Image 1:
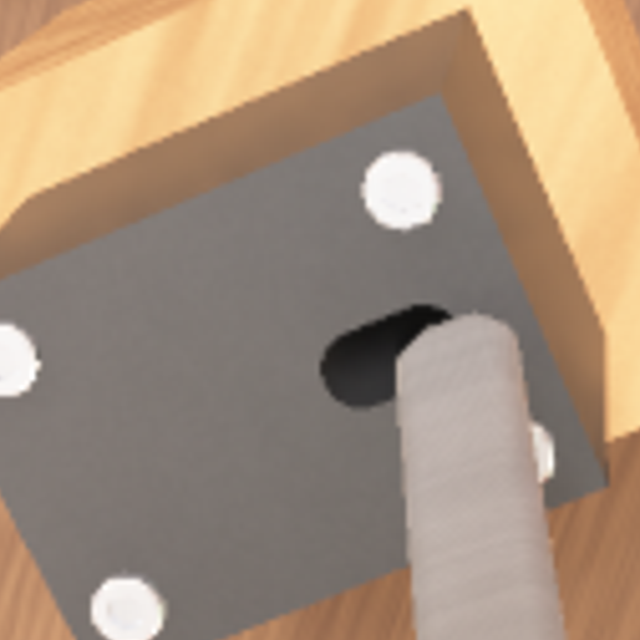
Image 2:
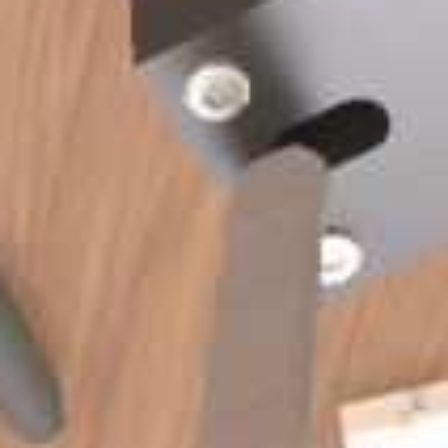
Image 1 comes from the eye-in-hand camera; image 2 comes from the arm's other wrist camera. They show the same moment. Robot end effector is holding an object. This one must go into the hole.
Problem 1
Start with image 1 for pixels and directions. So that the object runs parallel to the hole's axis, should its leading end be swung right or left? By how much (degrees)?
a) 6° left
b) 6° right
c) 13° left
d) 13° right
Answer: b
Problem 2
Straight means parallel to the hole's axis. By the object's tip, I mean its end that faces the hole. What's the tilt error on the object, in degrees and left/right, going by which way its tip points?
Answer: 6° left
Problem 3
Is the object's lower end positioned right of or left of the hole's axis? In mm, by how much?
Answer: Right, 5 mm
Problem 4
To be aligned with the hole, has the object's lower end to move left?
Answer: Yes
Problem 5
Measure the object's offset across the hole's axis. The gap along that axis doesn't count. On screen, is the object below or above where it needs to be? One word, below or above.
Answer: above
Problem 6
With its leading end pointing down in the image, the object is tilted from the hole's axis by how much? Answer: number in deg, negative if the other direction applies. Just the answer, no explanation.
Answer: -11
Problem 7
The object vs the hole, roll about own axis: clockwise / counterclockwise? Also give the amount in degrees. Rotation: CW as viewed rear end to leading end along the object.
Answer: Clockwise, 3°
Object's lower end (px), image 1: [454, 335]
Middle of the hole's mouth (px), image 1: [392, 356]
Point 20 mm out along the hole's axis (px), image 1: [372, 428]
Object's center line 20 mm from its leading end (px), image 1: [468, 456]
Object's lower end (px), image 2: [279, 164]
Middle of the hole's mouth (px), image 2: [330, 139]
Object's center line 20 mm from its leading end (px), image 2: [269, 266]
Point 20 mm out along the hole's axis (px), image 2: [351, 275]
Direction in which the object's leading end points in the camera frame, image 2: [0.10, -0.56, 0.82]
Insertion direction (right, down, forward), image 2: [-0.02, -0.71, 0.71]
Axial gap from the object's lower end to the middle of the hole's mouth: 0 mm
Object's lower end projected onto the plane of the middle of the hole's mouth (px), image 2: [279, 161]
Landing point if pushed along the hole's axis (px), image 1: [454, 334]
